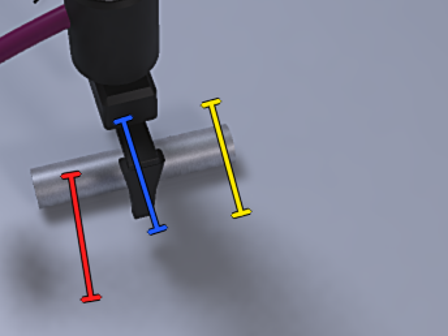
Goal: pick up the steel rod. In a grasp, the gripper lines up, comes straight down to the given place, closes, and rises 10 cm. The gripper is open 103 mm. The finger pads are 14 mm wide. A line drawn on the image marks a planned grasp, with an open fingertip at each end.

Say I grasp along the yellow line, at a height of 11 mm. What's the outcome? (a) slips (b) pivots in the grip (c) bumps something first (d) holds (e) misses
b
